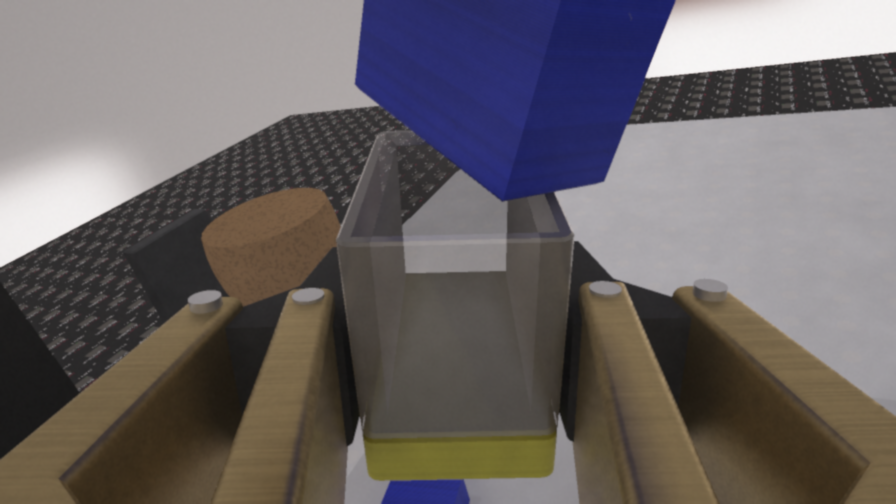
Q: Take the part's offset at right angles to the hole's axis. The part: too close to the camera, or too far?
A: Too far

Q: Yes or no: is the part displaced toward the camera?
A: No

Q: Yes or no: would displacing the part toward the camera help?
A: Yes

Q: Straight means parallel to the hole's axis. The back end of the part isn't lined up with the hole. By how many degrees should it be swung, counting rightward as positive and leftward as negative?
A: -13°

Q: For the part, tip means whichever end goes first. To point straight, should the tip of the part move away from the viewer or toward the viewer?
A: toward

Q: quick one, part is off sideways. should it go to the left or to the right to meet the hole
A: to the left

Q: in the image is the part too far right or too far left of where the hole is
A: too far right

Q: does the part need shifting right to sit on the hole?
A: no

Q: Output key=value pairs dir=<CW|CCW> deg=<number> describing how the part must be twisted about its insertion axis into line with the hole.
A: dir=CW deg=36
